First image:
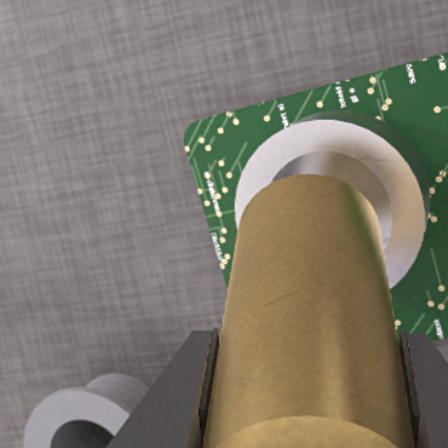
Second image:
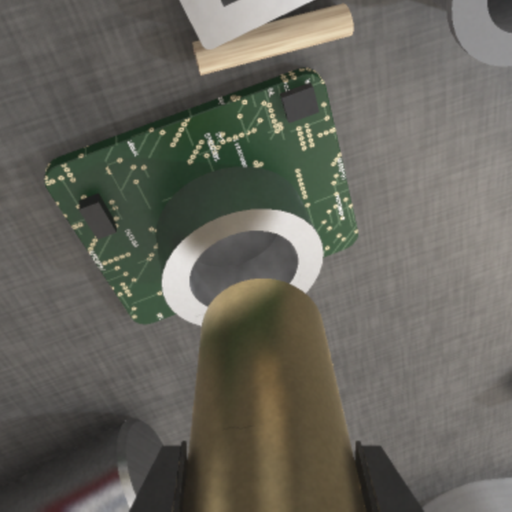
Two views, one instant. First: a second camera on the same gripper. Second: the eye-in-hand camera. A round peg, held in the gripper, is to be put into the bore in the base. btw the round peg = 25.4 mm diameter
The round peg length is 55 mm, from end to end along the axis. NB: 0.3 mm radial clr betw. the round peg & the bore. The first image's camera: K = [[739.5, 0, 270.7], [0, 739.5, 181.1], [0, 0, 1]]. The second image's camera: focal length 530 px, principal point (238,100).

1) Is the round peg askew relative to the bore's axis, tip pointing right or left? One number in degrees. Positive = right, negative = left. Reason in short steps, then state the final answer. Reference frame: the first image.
Tip at (308,237)
30 mm back along its center line: (308,350)
If it were straight, that would be at (261,297)
The difference has a component of 44.7 px right
At about 6.9 px/mm, that's 44.7 / 6.9 = 6.5 mm
Its rear end leans asin(6.5 / 30) = 13° that way, so its tip points left
=> -13
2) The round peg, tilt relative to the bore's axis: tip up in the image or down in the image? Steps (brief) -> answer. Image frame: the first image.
Tip at (308,237)
30 mm back along its center line: (308,350)
If it were straight, that would be at (261,297)
The difference has a component of 52.3 px down in the image
At about 6.61 px/mm, that's 52.3 / 6.61 = 7.9 mm
Its rear end leans asin(7.9 / 30) = 15° that way, so its tip points up in the image
=> Up
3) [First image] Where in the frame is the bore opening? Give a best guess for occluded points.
(326,215)
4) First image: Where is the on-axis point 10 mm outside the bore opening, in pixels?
(315,229)
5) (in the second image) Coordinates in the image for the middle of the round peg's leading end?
(262,332)
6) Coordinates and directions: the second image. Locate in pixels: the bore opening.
(244,272)
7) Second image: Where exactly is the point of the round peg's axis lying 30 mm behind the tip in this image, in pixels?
(270,466)
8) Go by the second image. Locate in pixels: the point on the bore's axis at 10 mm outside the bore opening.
(255,308)
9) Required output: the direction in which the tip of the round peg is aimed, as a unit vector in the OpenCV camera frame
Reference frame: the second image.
[0.00, -0.26, 0.97]
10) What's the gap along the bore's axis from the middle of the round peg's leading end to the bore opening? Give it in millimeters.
15.8 mm
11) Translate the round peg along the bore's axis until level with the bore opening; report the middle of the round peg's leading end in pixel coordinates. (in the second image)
(244,273)
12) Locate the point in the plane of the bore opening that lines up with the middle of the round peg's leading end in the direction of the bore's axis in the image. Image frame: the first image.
(326,214)
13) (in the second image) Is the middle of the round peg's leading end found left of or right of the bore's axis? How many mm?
Left, 0.1 mm
